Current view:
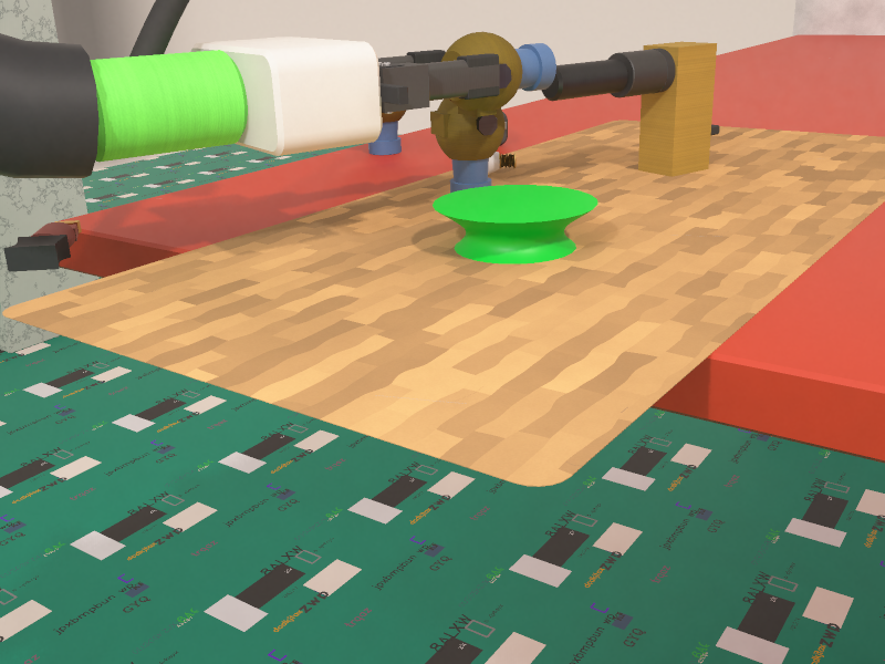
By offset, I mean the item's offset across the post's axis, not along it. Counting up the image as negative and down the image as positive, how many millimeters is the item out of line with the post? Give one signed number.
-11 mm
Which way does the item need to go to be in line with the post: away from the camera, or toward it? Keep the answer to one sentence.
It needs to go away from the camera.
